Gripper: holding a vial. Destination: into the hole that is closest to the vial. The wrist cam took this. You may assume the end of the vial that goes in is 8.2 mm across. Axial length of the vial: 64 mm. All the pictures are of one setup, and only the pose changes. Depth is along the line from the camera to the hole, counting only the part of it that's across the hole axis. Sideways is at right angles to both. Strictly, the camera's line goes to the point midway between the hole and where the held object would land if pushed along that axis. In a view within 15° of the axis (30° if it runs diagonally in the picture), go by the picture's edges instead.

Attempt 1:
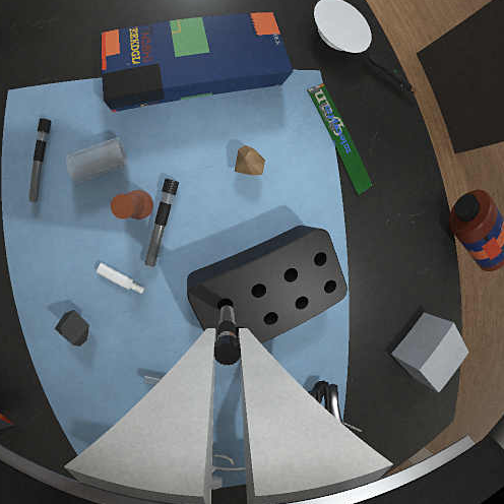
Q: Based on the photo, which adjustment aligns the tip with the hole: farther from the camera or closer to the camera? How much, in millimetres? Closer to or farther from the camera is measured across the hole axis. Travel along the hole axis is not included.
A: Closer, 1.3 mm

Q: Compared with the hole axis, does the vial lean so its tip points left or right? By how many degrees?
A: Right, 6°

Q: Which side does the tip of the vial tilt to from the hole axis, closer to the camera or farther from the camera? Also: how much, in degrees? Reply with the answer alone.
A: Farther, 9°

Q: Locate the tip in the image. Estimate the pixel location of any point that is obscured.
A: [226, 311]

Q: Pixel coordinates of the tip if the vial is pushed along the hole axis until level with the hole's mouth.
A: [225, 307]

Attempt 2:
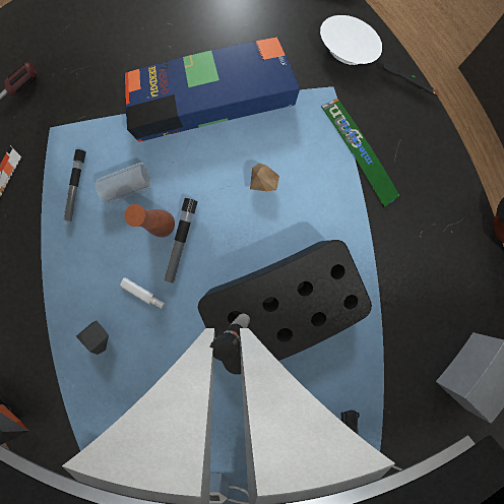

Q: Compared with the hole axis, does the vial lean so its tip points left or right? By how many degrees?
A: Right, 7°

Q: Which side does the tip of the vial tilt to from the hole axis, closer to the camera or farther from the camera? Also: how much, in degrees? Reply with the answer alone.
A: Farther, 3°

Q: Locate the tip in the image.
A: [243, 319]

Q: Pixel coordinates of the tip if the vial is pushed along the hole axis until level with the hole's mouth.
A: [243, 318]

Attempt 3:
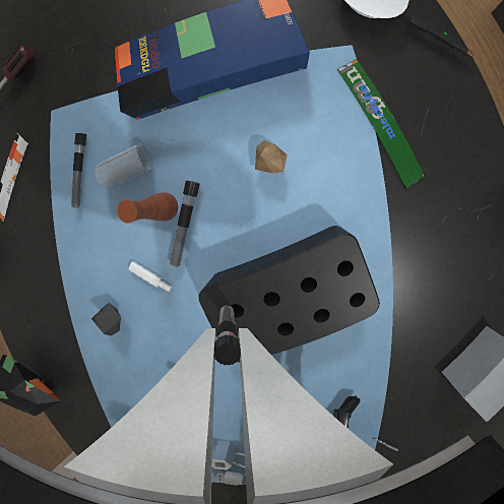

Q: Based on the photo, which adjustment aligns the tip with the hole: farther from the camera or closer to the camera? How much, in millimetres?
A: Closer, 1.9 mm

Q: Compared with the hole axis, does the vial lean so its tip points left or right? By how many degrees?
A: Left, 7°

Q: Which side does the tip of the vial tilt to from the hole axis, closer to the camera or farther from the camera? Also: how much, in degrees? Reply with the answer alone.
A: Farther, 13°

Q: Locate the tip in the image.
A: [226, 311]

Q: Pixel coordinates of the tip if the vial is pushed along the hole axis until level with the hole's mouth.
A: [227, 310]

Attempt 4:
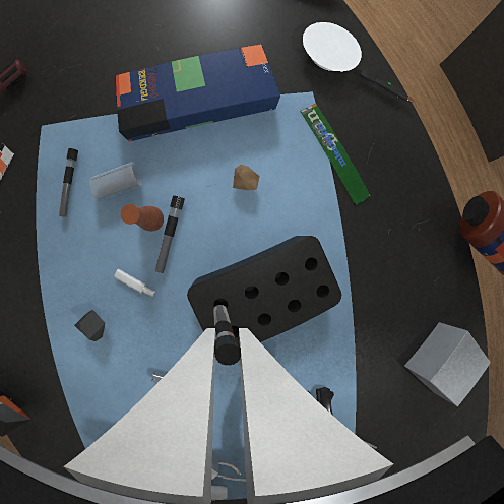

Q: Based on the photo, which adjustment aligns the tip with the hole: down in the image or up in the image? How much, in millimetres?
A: Down, 2.9 mm

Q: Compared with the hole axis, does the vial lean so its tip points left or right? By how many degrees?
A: Left, 4°

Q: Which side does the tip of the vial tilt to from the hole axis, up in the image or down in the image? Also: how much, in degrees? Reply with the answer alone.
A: 0°

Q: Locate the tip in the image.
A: [220, 310]

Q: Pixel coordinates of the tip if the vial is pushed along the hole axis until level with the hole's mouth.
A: [220, 300]

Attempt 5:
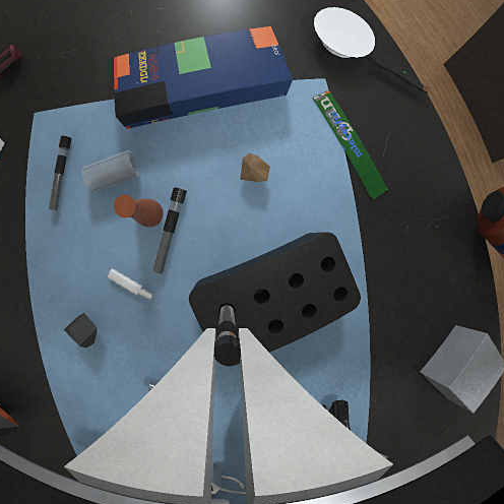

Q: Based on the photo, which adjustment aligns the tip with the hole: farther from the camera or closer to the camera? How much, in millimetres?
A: 0.0 mm

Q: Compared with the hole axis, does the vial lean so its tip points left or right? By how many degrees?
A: 0°

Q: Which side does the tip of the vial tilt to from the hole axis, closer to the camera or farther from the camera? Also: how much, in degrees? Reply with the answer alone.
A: 0°

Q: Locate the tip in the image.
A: [226, 311]

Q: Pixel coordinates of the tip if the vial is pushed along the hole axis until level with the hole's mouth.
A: [226, 310]

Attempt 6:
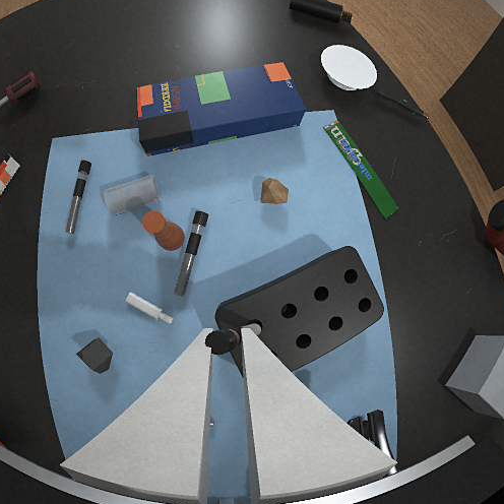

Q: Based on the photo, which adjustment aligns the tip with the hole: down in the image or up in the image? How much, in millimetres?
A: Up, 1.7 mm

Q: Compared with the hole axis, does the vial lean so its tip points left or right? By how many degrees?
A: Right, 18°

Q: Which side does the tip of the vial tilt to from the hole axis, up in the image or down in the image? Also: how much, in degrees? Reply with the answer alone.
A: Down, 5°

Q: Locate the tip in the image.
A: [254, 329]

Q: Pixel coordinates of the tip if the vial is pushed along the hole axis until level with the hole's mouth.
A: [254, 329]

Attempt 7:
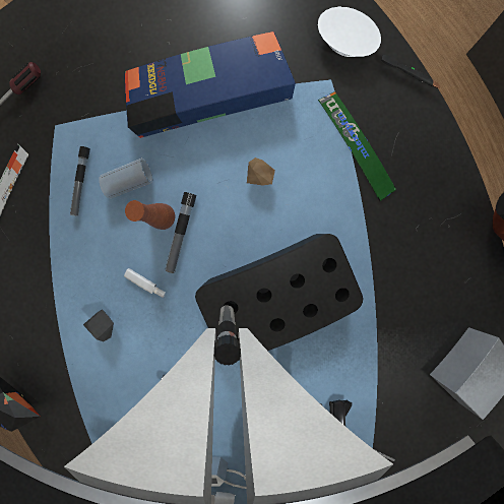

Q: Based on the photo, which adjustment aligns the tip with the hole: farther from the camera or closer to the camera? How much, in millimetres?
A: Farther, 0.8 mm

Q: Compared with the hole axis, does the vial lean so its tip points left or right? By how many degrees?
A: Left, 6°

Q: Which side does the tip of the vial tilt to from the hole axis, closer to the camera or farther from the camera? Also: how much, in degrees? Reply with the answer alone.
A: Farther, 2°

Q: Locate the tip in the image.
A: [226, 311]

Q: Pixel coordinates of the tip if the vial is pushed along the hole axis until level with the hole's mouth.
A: [229, 306]

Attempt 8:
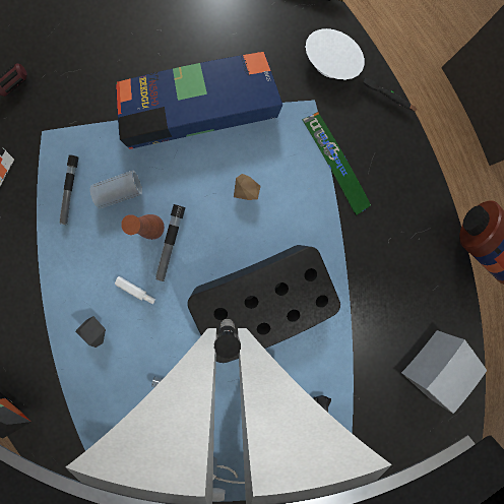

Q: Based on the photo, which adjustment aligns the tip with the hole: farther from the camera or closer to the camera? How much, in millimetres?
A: Farther, 1.4 mm

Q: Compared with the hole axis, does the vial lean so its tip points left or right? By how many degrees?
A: Right, 1°

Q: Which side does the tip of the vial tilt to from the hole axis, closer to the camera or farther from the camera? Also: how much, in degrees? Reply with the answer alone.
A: Farther, 11°

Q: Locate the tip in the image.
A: [227, 325]

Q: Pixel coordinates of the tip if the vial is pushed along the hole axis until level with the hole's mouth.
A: [227, 312]
